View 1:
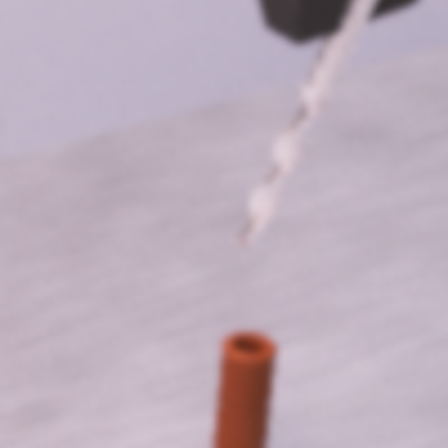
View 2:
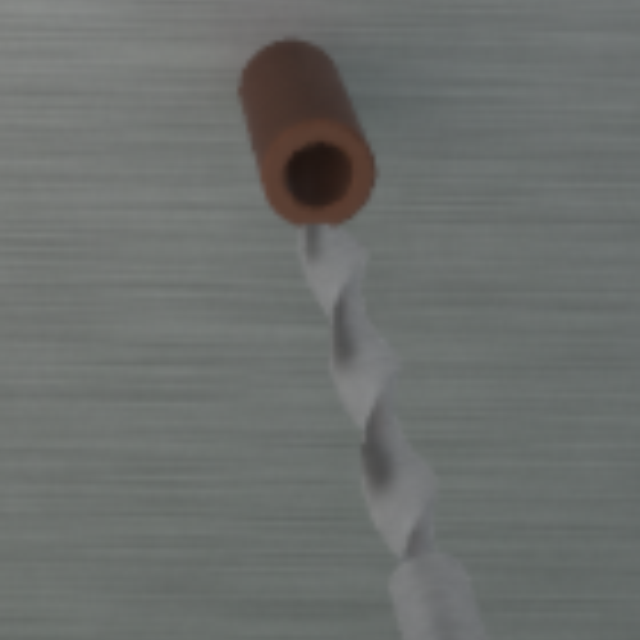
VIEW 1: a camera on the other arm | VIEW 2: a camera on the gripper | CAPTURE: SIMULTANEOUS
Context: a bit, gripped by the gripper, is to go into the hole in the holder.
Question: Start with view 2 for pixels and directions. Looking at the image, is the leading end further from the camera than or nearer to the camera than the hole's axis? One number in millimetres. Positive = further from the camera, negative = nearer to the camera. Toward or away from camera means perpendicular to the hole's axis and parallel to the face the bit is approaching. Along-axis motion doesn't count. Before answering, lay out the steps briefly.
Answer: View 2: leading end at (328, 237), hole at (319, 176)
View 1: leading end at (245, 242), hole at (250, 344)
Let g be the gap along the axis, d the offset away from view 2's camera, and s the offset to the right in view 2
s ≈ -0.8 mm
In view 2 it looks 4.1 mm out along the axis: 0.33 g + 0.94 d + 0.01 s = 4.1
In view 1 it looks 15.6 mm out along the axis: 0.85 g - 0.25 d + 0.46 s = 15.6
Solving: g = 18.2 mm, d = -2.0 mm
So: -2.0
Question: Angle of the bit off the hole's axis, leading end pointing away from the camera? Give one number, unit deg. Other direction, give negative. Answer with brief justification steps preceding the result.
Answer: Leading end at (328, 237)
30 mm back along its center line: (421, 559)
If it were straight, that would be at (388, 424)
The difference has a component of 150.5 px further from the camera
At about 16.16 px/mm, that's 150.5 / 16.16 = 9.3 mm
Its rear end leans asin(9.3 / 30) = 18° that way, so its leading end points nearer to the camera
So: -18
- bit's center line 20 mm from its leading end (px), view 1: (291, 145)
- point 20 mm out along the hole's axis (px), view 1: (261, 233)
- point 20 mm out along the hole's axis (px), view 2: (351, 271)
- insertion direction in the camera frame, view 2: [-0.05, -0.34, 0.94]
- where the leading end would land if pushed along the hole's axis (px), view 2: (301, 154)
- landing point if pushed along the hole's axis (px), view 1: (236, 341)
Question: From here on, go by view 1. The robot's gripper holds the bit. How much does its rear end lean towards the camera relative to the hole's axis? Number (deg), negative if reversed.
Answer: 10
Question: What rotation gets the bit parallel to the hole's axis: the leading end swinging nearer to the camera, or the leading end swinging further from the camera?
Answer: nearer
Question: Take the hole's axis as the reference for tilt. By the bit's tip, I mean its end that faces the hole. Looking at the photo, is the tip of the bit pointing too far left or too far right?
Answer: It's pointing too far left.
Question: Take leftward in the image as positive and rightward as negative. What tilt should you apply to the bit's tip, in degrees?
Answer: -15°
